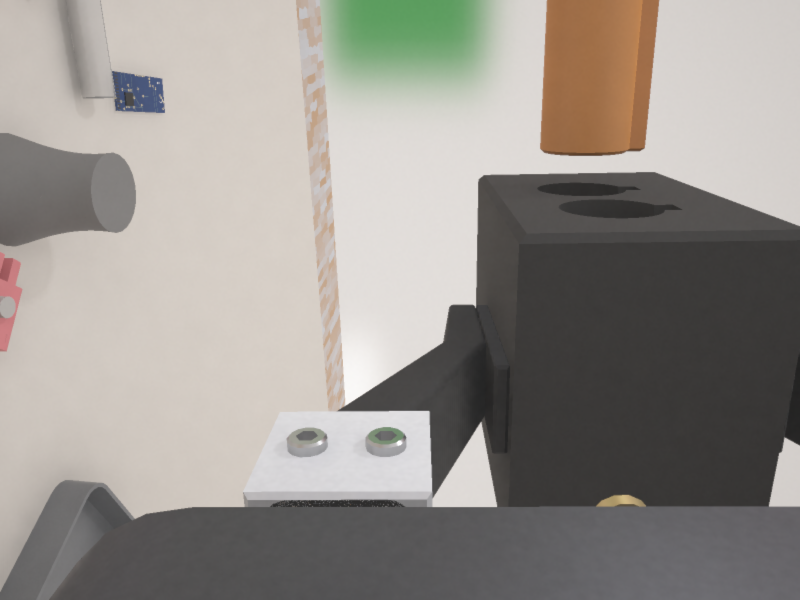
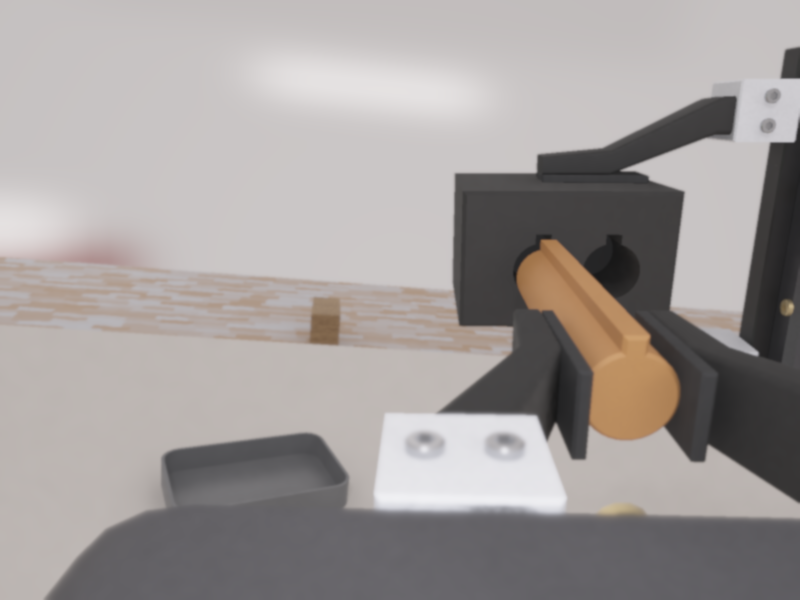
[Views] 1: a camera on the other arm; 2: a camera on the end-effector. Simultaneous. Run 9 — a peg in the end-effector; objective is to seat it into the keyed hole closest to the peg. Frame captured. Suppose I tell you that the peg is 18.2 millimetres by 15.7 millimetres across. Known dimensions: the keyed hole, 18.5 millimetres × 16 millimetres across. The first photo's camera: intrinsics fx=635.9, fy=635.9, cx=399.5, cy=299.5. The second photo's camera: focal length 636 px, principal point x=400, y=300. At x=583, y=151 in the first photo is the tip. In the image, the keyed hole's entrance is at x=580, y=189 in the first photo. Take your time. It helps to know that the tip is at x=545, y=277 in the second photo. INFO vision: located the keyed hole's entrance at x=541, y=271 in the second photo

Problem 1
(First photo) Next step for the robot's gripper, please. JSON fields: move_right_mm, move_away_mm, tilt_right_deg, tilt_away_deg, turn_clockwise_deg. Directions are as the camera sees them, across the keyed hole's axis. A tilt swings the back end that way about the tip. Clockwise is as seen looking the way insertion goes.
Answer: {"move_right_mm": 0.0, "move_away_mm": -0.1, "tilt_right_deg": 0, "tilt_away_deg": 0, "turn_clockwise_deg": 0}
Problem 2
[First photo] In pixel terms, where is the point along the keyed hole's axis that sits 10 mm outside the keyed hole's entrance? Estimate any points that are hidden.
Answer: x=584, y=133
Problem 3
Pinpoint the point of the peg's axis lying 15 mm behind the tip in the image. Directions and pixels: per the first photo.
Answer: x=589, y=64
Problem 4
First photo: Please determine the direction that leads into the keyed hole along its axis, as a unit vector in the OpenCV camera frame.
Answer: [0.02, 0.95, 0.32]
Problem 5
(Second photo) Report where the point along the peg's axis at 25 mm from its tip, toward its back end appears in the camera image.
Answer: x=565, y=304
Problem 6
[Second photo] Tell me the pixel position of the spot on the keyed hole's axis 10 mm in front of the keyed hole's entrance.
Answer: x=548, y=280
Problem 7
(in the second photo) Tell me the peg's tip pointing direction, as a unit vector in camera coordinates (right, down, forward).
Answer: [0.04, -0.29, 0.96]
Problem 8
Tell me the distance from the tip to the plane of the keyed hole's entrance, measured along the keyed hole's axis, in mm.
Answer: 6.8 mm
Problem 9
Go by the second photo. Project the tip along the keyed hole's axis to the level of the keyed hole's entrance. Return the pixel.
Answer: x=541, y=271
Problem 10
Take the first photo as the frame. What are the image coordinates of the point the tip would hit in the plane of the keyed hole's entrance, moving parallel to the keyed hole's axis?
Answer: x=581, y=188
